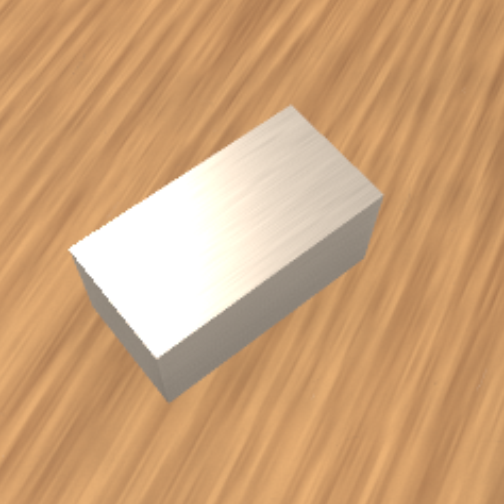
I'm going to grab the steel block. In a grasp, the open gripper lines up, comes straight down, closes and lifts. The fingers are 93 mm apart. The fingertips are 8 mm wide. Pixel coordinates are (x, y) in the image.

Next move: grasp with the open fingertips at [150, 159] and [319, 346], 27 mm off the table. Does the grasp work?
Yes
